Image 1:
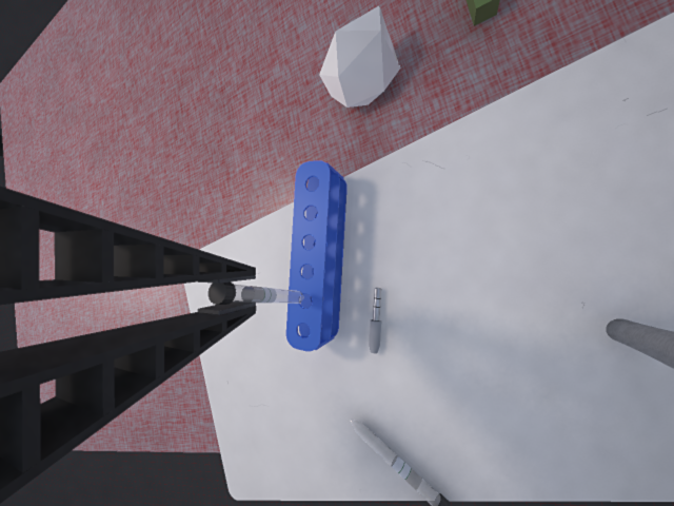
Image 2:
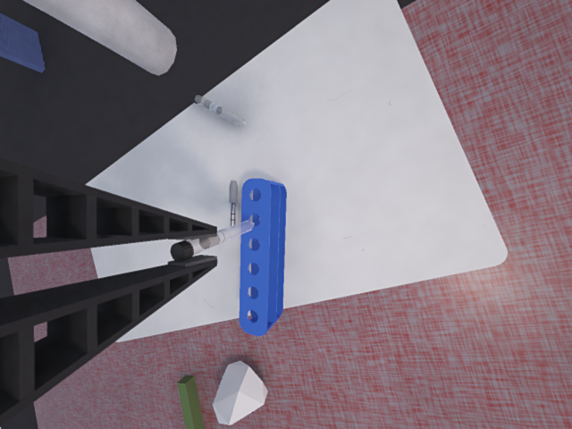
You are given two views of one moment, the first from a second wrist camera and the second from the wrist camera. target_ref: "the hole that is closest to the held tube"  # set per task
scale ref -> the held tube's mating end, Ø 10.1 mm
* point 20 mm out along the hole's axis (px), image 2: [243, 221]
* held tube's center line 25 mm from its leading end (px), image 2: [239, 229]
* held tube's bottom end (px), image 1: [302, 297]
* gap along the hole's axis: 3.5 mm
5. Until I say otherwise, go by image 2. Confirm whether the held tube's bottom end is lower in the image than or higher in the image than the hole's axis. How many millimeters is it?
3.6 mm lower
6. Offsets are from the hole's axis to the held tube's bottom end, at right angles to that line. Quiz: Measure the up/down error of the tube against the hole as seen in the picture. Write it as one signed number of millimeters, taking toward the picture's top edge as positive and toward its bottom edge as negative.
-3.6 mm
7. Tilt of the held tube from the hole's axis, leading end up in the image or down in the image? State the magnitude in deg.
7 degrees up
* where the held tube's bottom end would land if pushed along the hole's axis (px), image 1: [304, 296]
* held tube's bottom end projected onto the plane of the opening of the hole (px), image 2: [254, 223]
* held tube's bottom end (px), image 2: [253, 223]
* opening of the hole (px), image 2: [254, 220]
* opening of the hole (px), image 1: [305, 301]
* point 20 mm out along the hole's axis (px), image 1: [293, 304]
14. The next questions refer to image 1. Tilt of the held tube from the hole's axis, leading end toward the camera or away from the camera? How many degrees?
2 degrees away
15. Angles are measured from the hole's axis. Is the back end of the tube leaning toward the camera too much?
Yes
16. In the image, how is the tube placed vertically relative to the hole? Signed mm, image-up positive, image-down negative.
+3.6 mm
